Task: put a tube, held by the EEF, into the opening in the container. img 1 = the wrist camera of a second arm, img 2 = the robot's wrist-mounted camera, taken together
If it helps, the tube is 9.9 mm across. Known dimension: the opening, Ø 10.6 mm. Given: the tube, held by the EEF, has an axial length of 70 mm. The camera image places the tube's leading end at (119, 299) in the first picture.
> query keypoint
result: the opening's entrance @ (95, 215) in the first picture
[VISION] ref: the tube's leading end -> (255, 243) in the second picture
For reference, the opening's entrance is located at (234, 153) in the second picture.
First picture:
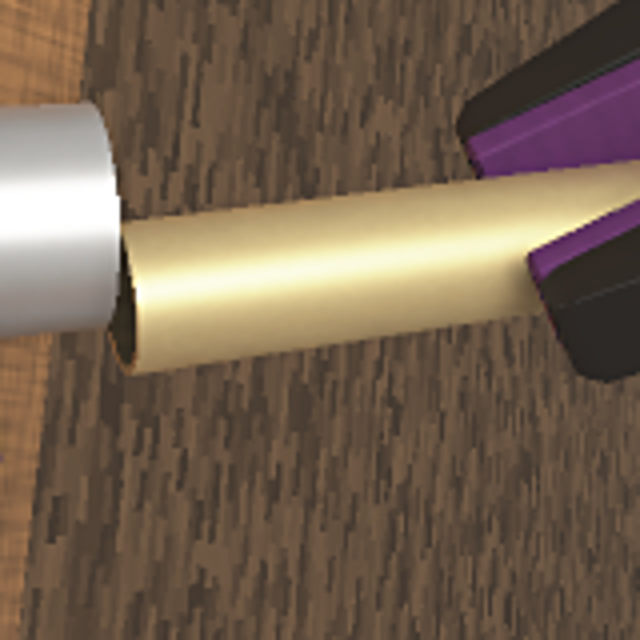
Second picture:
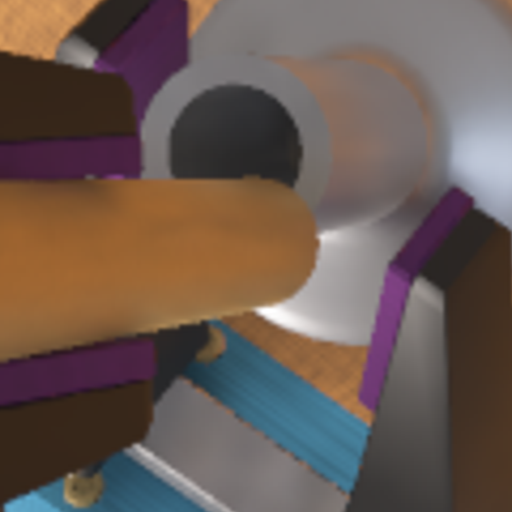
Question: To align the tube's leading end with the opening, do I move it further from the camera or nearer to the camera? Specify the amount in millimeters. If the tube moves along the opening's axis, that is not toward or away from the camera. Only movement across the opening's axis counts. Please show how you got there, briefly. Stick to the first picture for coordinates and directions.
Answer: The first picture: leading end at (119, 299), opening at (95, 215)
The second picture: leading end at (255, 243), opening at (234, 153)
Let g be the gap along the axis, d the offset away from the first picture's camera, and s the offset downward in the first picture
s ≈ 5.6 mm
In the first picture it looks 1.2 mm out along the axis: 0.98 g - 0.19 d = 1.2
In the second picture it looks 7.0 mm across the axis (down is positive): -0.72 d + 0.69 s = 7.0
Solving: g = 0.4 mm, d = -4.4 mm
Answer: further, 4.4 mm
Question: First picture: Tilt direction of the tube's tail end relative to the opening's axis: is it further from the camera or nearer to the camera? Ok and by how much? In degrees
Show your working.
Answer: Leading end at (119, 299)
20 mm back along its center line: (405, 260)
If it were straight, that would be at (408, 272)
The difference has a component of 1.4 px further from the camera
At about 4.95 px/mm, that's 1.4 / 4.95 = 0.3 mm
Its tail end leans asin(0.3 / 20) = 1° that way, so its leading end points nearer to the camera
Answer: further, 1°
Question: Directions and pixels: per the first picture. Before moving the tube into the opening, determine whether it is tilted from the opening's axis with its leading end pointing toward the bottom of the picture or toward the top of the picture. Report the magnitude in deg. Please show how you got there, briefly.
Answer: Leading end at (119, 299)
20 mm back along its center line: (405, 260)
If it were straight, that would be at (408, 272)
The difference has a component of 12.7 px toward the top of the picture
At about 14.53 px/mm, that's 12.7 / 14.53 = 0.9 mm
Its tail end leans asin(0.9 / 20) = 3° that way, so its leading end points toward the bottom of the picture
Answer: down, 3°
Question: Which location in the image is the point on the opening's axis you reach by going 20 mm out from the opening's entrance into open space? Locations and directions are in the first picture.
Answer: (376, 194)
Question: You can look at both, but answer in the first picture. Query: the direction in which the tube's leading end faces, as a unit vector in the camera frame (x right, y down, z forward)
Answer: [-0.91, 0.09, -0.41]
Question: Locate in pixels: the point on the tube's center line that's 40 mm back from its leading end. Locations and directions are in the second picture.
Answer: (11, 268)
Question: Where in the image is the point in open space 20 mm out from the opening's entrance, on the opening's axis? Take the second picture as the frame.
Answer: (135, 161)
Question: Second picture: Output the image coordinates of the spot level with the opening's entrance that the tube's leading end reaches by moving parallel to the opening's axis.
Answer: (257, 243)
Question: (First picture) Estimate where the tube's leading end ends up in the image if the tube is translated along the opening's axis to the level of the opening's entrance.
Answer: (113, 299)
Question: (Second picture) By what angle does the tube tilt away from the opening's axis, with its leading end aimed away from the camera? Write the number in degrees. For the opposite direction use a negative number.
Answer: -1
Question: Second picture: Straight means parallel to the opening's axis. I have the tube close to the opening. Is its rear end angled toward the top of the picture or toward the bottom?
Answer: Top
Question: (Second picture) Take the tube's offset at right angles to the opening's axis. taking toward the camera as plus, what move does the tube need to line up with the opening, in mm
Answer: -0.6 mm
